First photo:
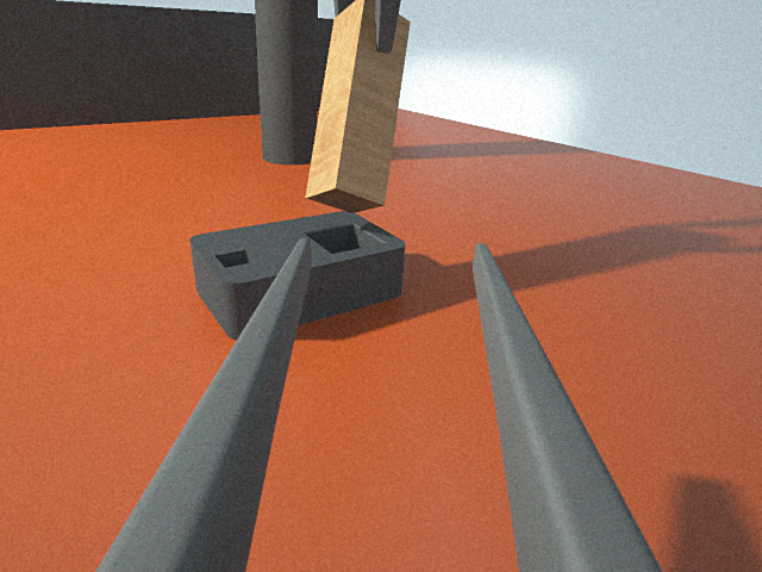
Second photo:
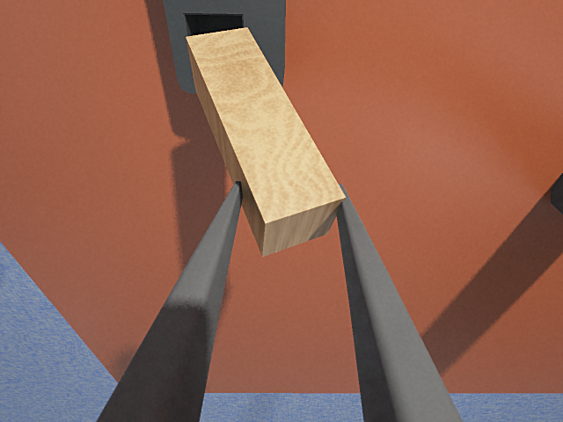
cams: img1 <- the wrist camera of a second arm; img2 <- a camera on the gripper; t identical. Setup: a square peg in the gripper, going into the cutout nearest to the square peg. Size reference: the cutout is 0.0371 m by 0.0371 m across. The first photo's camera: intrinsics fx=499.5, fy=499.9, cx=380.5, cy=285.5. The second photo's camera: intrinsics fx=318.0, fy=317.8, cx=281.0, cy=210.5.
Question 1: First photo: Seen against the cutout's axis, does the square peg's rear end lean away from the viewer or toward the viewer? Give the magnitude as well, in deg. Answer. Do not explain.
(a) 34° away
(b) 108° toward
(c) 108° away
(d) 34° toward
a
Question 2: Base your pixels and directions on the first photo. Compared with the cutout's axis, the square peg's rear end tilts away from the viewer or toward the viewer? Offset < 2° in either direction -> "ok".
away
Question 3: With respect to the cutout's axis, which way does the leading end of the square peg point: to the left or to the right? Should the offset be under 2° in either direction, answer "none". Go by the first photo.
left
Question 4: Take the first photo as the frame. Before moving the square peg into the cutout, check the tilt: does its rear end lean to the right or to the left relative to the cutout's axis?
right
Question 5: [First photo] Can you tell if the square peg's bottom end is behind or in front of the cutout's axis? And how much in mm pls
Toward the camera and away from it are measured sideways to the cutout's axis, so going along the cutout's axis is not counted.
7.2 mm behind
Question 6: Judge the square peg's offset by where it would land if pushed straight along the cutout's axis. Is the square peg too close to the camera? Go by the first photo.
No.
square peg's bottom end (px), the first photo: [344, 201]
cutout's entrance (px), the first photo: [344, 237]
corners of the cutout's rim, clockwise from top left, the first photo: [304, 232], [353, 224], [384, 242], [332, 253]
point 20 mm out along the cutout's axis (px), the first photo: [344, 207]
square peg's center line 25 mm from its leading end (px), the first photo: [350, 164]
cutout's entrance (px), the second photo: [216, 47]
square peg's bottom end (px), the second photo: [219, 60]
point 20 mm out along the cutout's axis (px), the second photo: [209, 53]
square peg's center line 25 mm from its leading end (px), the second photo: [232, 86]
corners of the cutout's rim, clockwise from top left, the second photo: [184, 14], [241, 15], [245, 76], [193, 75]
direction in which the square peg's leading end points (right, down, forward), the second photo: [-0.38, -0.82, 0.43]
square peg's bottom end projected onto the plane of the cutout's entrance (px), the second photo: [225, 53]
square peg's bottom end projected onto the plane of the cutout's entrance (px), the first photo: [343, 233]
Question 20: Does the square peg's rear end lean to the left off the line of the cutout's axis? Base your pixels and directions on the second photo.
no
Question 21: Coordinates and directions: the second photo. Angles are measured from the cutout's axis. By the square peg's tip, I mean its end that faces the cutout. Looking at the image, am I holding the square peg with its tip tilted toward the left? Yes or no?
Yes
